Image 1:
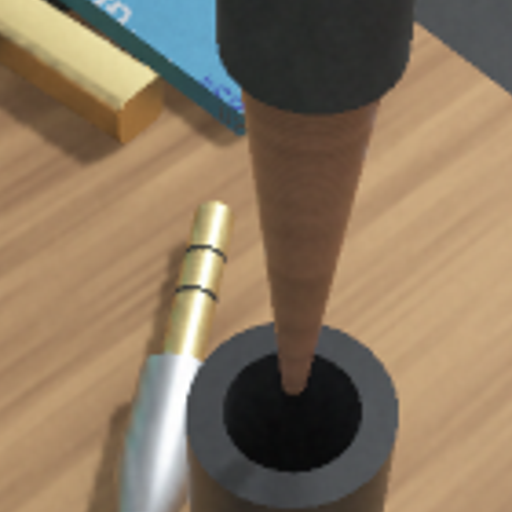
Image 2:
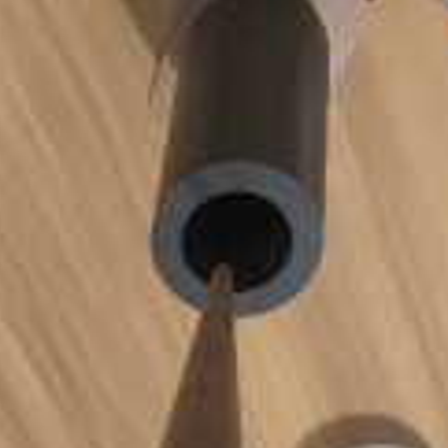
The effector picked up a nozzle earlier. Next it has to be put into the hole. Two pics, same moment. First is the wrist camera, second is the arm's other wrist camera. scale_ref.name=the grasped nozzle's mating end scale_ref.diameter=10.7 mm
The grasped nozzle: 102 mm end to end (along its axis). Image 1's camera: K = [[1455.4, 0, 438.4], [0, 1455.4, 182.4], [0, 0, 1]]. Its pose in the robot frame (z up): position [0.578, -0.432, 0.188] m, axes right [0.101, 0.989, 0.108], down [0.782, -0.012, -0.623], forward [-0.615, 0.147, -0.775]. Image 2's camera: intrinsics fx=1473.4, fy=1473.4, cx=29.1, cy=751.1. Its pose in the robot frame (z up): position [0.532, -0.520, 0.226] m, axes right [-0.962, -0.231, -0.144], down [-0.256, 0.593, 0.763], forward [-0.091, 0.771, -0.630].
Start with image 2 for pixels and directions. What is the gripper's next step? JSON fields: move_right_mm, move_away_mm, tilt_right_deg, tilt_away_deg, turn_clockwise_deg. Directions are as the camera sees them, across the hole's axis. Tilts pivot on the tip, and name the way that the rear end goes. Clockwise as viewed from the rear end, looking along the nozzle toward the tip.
{"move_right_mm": 1.3, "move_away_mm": 0.5, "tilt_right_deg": 0, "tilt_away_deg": 0, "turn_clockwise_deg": 0}
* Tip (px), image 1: [294, 383]
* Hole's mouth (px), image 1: [292, 410]
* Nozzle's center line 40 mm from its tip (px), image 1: [311, 95]
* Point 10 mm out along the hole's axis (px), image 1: [296, 355]
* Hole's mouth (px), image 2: [236, 243]
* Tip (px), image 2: [222, 272]
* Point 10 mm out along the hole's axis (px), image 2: [231, 290]
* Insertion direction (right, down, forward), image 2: [0.14, -0.76, 0.63]
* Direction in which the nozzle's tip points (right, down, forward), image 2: [0.15, -0.76, 0.63]
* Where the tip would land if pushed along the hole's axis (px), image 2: [226, 238]
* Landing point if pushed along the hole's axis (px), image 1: [291, 422]
